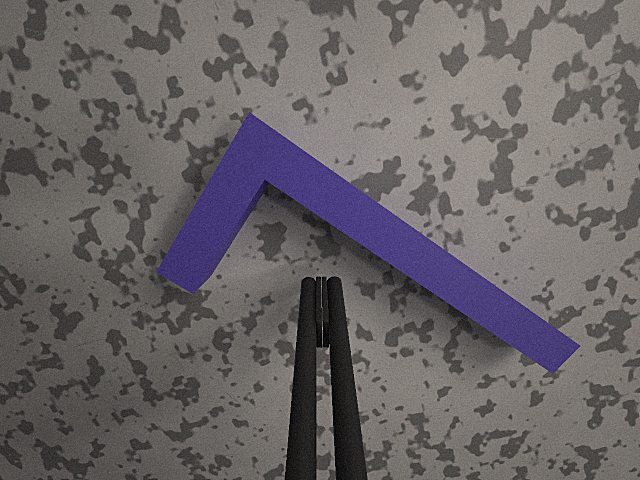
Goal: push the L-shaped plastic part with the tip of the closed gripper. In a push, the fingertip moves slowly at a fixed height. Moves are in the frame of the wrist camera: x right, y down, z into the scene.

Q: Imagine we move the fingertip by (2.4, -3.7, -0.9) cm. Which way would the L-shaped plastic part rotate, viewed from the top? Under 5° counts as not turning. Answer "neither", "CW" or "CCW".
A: CW

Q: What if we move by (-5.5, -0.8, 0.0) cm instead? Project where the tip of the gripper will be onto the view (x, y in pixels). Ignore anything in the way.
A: (181, 267)
